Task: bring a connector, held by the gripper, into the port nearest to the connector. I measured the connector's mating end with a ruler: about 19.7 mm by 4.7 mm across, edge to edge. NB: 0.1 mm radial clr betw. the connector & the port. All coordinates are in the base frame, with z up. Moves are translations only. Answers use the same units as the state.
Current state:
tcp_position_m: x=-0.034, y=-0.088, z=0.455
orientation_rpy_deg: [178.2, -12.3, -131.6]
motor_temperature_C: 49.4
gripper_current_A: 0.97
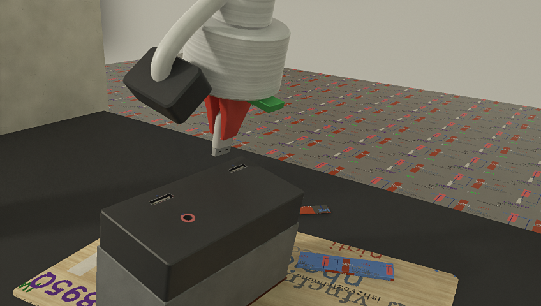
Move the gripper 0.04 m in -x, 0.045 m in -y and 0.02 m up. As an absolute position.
x=-0.074, y=-0.133, z=0.475
